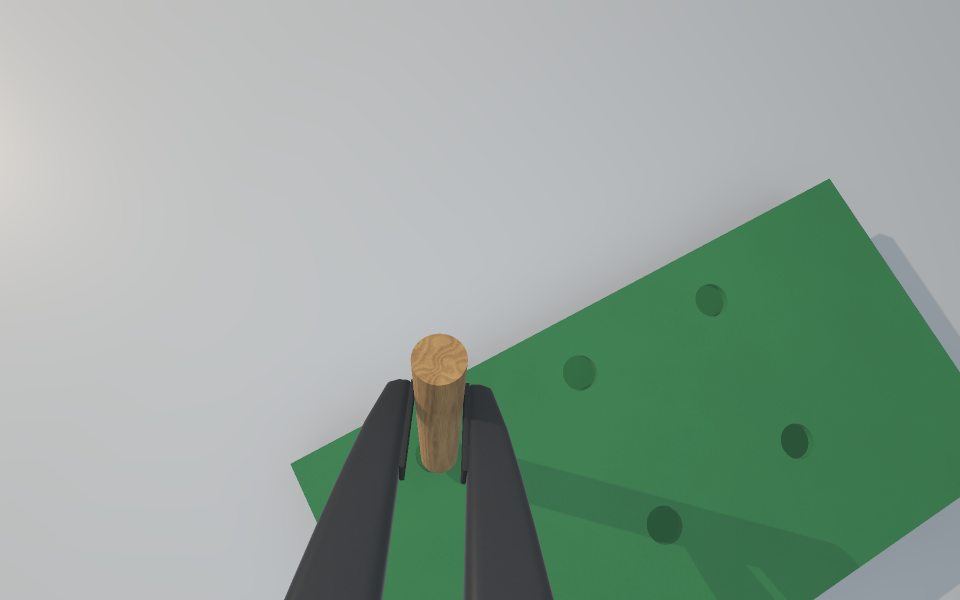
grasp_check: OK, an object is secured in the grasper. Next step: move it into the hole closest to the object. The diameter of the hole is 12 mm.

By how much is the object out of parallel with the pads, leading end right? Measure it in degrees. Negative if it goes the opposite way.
2
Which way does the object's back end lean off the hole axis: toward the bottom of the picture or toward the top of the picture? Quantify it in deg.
21 deg up
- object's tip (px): (439, 454)
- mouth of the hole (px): (434, 453)
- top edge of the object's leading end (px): (439, 436)
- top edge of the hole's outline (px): (434, 434)
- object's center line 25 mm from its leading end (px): (439, 429)
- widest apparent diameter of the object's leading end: 37 px
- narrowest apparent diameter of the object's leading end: 36 px
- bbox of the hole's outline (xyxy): [415, 434, 452, 472]
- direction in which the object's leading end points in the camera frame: [-0.07, 0.54, 0.84]
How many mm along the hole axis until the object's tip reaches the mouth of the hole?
Unclear when looking along the axis: roughly 0 to 6 mm. A side view would settle it.
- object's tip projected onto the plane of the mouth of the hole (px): (439, 453)
